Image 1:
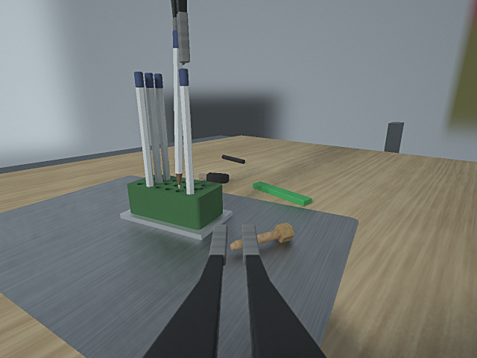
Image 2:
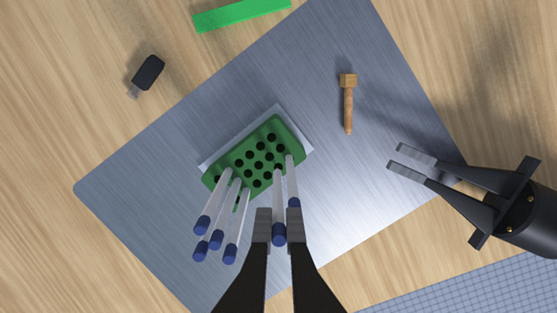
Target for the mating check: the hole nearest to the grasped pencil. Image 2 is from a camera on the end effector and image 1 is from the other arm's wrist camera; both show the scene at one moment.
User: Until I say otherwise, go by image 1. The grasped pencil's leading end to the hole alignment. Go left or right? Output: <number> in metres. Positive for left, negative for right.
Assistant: -0.0005
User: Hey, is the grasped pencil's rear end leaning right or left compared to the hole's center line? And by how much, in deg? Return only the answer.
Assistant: 3° right
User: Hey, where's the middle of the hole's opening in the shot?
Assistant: (179, 190)
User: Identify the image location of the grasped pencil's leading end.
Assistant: (179, 188)
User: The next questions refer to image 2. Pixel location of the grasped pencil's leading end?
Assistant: (277, 168)
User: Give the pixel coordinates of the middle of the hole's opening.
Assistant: (278, 167)
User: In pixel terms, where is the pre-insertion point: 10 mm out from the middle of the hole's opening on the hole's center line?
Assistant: (278, 170)
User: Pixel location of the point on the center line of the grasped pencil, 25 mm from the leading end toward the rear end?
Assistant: (277, 175)
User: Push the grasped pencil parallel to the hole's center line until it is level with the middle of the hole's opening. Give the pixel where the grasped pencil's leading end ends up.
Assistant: (277, 167)
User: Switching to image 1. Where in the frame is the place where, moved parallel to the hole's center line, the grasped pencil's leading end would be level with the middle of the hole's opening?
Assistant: (179, 190)
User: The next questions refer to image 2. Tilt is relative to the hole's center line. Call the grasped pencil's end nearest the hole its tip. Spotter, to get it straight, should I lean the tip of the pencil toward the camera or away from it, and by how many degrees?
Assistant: Toward the camera, 3°
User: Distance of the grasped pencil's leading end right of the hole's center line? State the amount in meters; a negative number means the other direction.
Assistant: -0.0009
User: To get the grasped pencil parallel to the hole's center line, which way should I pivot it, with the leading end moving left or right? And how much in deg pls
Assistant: 1° right
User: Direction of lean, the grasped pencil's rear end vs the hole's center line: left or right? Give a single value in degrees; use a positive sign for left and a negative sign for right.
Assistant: -1
